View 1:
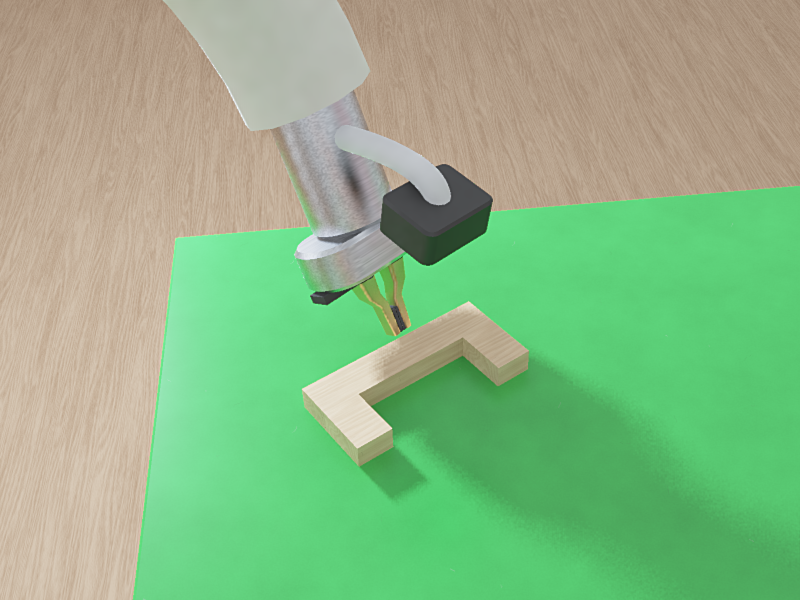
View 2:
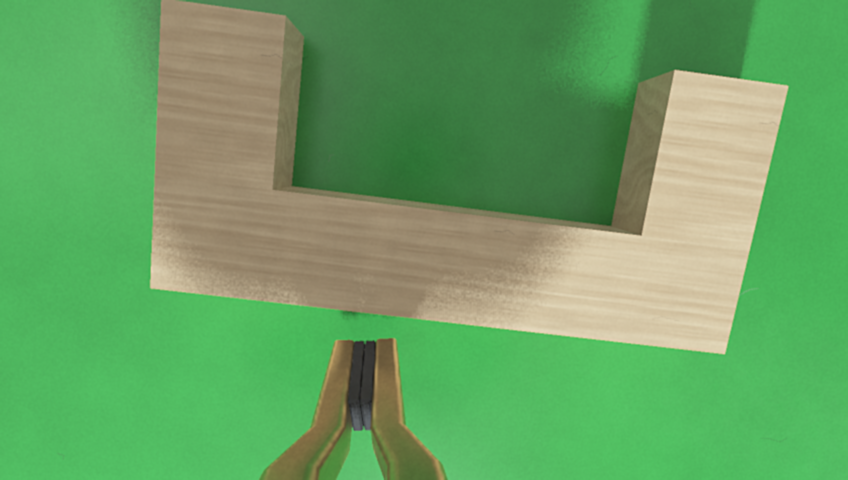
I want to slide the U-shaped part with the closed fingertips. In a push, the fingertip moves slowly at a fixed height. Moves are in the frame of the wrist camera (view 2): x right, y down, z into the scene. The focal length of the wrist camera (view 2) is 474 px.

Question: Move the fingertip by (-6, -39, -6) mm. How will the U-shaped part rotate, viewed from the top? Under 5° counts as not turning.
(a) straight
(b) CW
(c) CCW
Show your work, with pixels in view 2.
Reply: The push goes from (366, 354) to (333, 178).
In view 2, it goes mostly up.
The center of mass is at (455, 217).
The push's line passes left of the center of mass.
Pushing up, left of the center of mass, turns it clockwise.
Answer: b
